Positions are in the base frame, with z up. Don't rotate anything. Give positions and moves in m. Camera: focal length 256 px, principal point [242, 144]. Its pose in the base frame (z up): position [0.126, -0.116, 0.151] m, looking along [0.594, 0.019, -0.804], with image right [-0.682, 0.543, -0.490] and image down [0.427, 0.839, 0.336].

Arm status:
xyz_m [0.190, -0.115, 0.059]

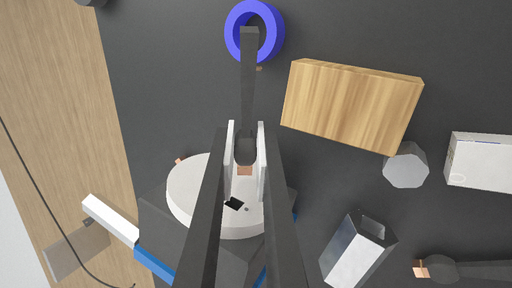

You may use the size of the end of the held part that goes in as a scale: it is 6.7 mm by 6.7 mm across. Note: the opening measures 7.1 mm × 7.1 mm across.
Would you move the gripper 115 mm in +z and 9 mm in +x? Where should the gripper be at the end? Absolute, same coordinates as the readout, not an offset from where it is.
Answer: [0.199, -0.115, 0.174]
